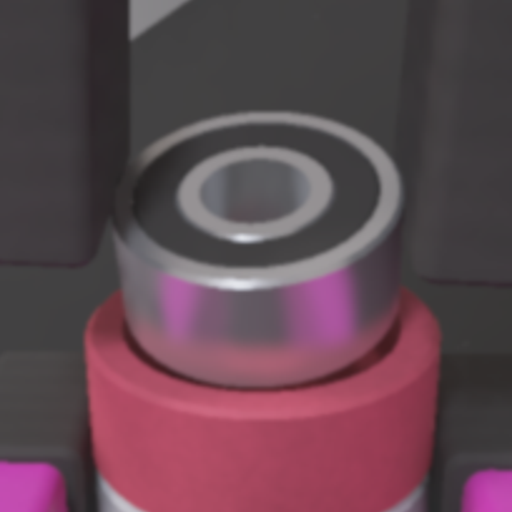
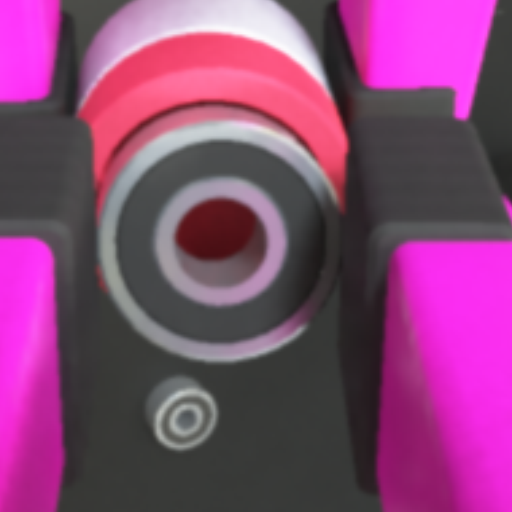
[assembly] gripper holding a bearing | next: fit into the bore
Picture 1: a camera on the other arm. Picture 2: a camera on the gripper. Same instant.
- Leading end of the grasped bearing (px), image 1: [260, 291]
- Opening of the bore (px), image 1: [260, 323]
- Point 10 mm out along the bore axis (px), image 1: [259, 180]
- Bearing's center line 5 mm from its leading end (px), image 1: [256, 229]
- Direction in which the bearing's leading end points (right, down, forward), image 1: [0.12, 0.72, 0.68]
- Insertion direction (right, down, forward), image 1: [0.06, 0.87, 0.48]
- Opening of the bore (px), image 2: [210, 206]
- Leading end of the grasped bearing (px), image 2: [212, 219]
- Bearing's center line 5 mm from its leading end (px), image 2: [217, 233]
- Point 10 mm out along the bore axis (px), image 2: [216, 267]
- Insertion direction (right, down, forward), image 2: [0.06, -0.40, 0.92]
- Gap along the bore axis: 2.3 mm
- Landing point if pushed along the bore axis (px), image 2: [210, 206]
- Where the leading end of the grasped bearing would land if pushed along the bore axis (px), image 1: [260, 323]

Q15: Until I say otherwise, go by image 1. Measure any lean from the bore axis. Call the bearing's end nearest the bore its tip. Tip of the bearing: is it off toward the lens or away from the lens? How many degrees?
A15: Away from the lens, 14°

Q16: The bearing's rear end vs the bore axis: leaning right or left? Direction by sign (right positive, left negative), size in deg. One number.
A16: -2

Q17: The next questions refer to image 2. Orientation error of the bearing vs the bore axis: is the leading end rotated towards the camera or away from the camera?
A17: Away

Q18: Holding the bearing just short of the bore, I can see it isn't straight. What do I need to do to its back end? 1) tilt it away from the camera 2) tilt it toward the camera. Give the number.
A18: 1
